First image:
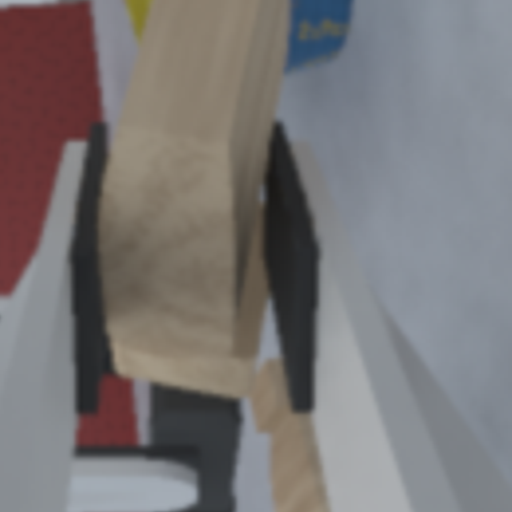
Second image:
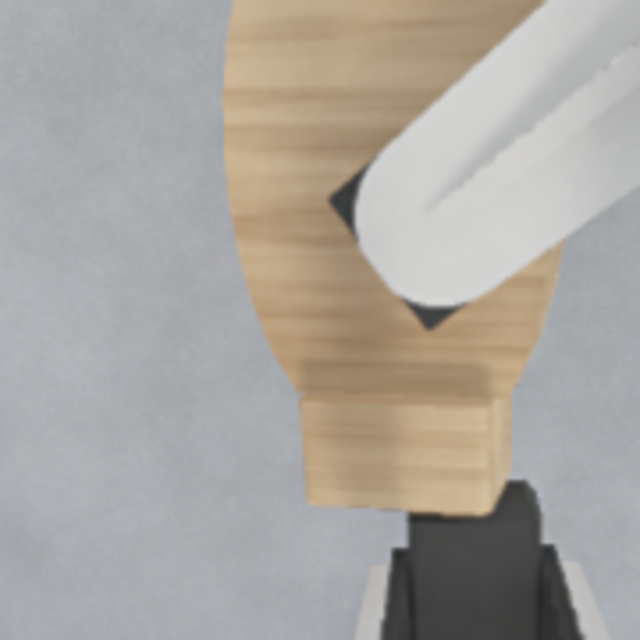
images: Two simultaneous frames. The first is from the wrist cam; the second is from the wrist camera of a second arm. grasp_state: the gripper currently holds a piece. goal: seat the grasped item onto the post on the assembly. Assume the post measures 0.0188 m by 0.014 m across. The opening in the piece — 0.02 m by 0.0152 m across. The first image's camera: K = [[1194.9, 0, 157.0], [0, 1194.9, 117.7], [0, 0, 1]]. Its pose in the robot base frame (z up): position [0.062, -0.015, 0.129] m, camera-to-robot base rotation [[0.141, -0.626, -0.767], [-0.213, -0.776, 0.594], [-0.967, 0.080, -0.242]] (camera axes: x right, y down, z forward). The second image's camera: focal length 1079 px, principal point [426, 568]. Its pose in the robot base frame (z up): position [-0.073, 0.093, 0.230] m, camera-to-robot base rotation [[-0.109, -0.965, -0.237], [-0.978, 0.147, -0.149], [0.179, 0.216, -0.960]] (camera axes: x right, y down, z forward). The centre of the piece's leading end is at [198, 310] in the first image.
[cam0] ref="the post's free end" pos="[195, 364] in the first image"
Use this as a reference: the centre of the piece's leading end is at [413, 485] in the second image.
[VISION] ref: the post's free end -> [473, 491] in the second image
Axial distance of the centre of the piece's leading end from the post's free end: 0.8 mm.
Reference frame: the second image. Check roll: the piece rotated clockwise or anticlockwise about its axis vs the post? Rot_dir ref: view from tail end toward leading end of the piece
clockwise
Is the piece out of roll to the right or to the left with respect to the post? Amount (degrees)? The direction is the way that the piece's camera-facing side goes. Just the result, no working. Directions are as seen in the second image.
left, 12°
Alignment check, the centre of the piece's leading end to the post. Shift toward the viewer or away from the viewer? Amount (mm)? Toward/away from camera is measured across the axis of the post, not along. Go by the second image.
toward, 0.7 mm
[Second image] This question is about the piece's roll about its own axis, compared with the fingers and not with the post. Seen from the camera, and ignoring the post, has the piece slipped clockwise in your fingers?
Yes
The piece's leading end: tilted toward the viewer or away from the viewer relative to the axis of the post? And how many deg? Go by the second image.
away, 1°
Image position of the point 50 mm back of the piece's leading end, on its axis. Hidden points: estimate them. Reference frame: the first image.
[199, 131]
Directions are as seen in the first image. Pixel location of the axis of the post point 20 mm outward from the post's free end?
[197, 307]
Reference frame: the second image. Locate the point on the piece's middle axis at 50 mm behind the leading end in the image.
[399, 103]
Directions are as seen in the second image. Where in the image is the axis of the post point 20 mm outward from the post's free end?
[471, 350]
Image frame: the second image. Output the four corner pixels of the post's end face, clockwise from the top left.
[417, 480], [526, 478], [532, 502], [416, 505]
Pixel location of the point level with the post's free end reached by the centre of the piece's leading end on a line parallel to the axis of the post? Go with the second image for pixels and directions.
[413, 491]
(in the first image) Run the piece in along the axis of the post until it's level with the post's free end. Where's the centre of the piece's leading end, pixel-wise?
[198, 312]
